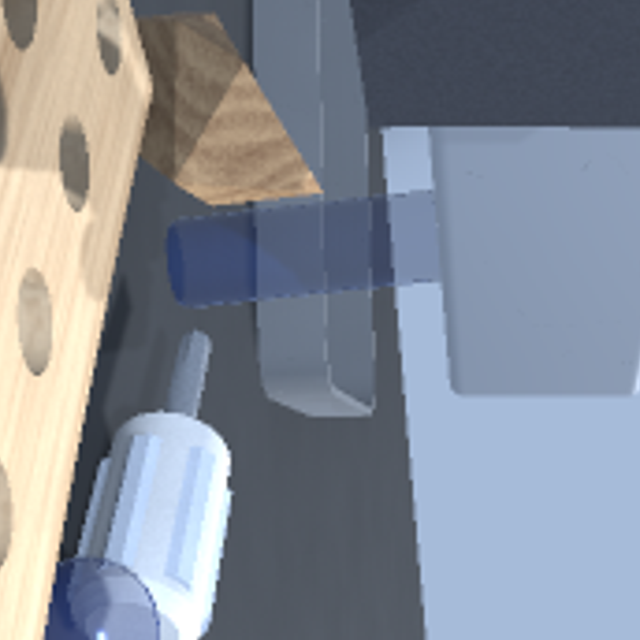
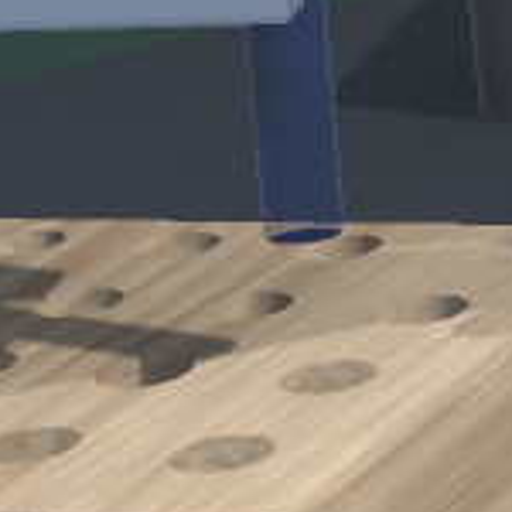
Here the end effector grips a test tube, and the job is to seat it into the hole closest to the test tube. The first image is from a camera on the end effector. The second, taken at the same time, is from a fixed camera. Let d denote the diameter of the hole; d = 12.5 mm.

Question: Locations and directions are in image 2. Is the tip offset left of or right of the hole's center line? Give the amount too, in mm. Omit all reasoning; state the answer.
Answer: left, 1 mm
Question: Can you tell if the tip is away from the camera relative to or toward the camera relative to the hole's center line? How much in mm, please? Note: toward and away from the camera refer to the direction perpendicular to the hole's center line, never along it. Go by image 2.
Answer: away, 6 mm
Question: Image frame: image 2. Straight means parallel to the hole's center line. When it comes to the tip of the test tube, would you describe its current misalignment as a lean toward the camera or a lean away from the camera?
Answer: Toward
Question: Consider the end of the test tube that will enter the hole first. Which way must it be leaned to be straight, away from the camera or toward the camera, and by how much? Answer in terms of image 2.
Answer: Away from the camera, 3.7°
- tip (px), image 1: [175, 264]
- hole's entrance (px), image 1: [35, 321]
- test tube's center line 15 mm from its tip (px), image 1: [307, 249]
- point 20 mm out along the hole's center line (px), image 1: [204, 313]
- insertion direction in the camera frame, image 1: [-1.00, 0.04, 0.08]
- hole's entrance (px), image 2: [328, 377]
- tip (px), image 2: [304, 236]
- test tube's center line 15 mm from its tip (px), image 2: [294, 118]
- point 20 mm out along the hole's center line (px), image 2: [310, 222]
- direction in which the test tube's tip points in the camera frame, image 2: [0.08, 0.99, 0.08]
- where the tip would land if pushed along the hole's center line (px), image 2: [319, 364]
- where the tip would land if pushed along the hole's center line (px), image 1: [34, 272]
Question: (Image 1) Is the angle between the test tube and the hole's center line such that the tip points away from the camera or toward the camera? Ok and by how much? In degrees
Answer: toward, 2.2°
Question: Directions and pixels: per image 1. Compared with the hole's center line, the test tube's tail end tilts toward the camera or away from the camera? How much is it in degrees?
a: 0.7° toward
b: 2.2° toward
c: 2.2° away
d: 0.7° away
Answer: c
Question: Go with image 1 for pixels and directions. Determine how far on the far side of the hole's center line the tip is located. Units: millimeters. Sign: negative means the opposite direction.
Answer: 0
